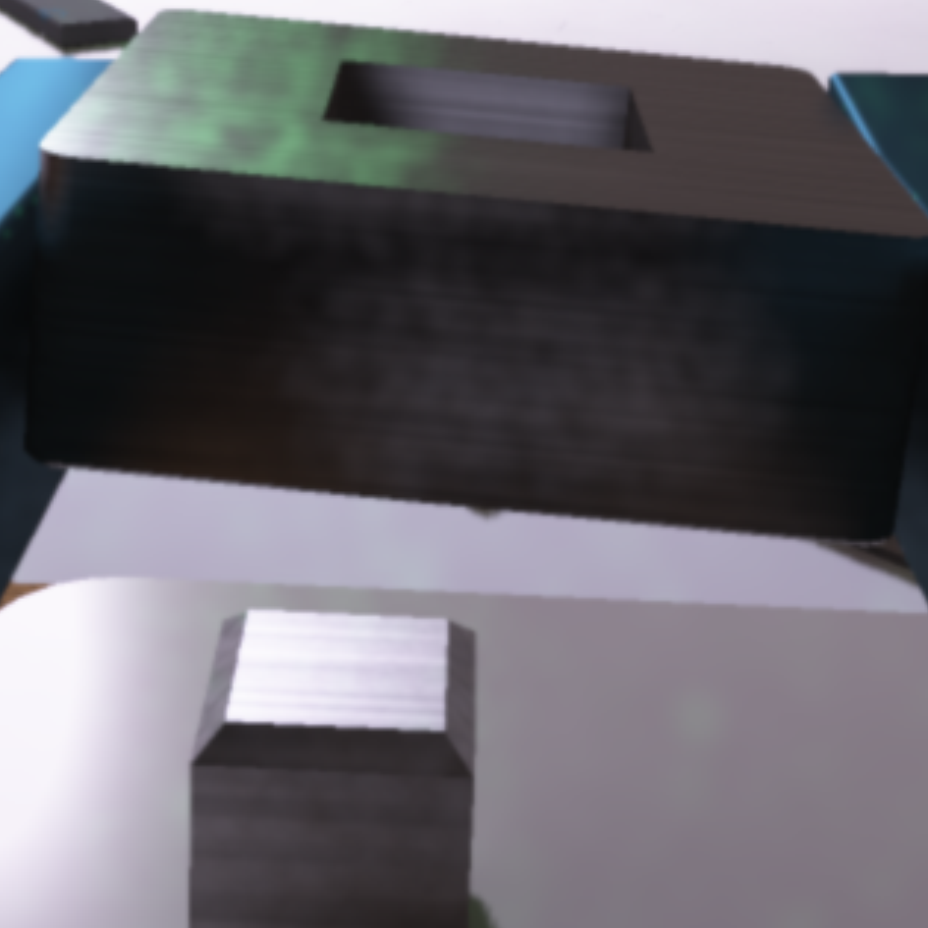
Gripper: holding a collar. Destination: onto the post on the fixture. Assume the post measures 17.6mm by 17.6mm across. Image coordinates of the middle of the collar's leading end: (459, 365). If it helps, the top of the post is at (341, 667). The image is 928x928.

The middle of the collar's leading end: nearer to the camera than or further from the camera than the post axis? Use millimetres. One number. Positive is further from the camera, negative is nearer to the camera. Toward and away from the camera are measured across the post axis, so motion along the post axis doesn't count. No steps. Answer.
-5.0
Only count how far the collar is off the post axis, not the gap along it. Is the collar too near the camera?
Yes
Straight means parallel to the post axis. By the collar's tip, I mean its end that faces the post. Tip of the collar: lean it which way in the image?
Right
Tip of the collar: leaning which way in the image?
Left
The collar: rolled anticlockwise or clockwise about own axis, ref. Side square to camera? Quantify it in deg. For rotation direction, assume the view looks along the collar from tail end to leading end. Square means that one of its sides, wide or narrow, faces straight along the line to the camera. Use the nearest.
1.5° anticlockwise
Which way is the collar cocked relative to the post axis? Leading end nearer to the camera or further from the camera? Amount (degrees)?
4.2° nearer
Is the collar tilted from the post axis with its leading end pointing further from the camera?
no
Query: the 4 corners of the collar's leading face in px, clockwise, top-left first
(146, 232), (778, 293), (901, 552), (14, 465)
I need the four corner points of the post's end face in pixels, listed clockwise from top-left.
(248, 610), (447, 619), (444, 730), (225, 720)
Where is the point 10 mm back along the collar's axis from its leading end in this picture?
(476, 204)
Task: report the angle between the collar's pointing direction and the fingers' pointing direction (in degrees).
95.9
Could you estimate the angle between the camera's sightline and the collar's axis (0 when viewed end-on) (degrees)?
71.4
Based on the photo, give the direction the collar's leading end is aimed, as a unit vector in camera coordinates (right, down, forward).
[-0.09, 0.97, 0.21]
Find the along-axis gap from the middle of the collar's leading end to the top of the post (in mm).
23.7
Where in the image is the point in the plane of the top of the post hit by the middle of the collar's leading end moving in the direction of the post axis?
(445, 713)
